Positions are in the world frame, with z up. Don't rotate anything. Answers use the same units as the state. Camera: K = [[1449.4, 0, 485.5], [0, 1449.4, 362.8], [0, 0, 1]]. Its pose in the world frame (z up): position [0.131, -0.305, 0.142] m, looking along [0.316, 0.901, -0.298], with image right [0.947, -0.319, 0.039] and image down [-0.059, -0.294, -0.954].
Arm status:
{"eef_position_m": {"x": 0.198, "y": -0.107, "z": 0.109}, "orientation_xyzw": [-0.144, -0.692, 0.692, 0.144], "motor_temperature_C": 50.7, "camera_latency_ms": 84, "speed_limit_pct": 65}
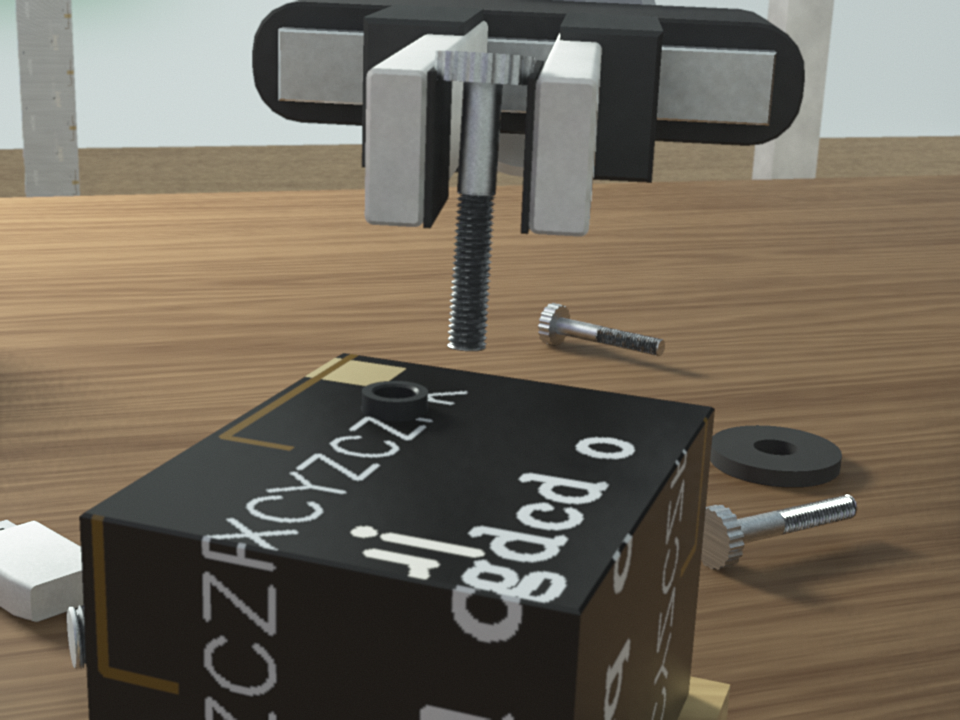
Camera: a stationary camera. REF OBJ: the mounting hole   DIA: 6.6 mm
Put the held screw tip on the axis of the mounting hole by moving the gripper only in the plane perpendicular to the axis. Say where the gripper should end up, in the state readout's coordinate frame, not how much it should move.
{"x": 0.189, "y": -0.101, "z": 0.109}

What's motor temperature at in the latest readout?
50.7 C
